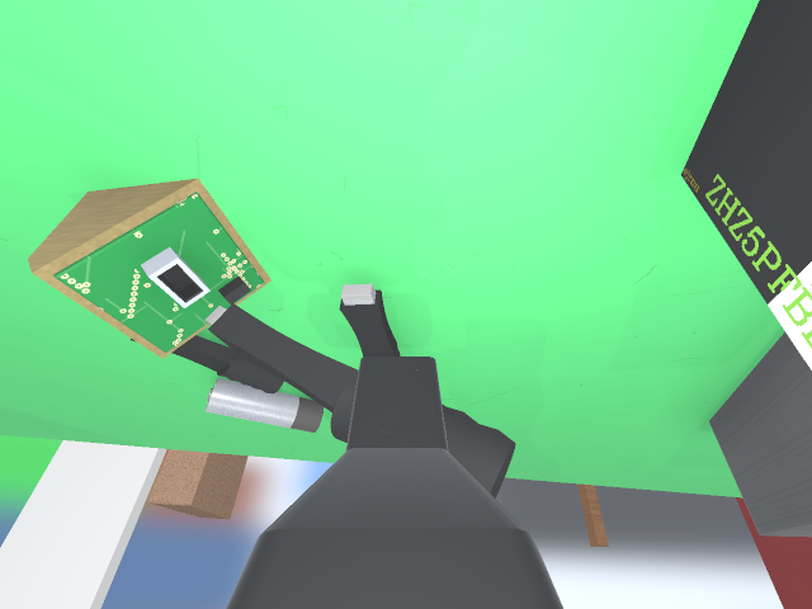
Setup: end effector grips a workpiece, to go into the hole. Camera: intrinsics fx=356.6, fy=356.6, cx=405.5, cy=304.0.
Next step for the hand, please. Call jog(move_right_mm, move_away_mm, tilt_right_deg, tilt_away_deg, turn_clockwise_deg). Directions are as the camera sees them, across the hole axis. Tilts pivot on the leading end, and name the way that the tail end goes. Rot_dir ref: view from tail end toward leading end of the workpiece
jog(-3.0, 0.4, -14, 5, 2)
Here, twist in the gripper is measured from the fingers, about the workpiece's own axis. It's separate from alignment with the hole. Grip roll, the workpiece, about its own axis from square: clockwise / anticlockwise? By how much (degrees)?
24° anticlockwise
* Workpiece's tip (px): (225, 324)
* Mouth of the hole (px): (181, 284)
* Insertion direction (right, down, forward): [-0.68, -0.53, 0.51]
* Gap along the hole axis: 25.5 mm
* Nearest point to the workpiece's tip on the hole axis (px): (215, 331)
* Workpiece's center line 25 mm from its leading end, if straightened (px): (269, 383)
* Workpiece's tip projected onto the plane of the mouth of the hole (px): (190, 278)
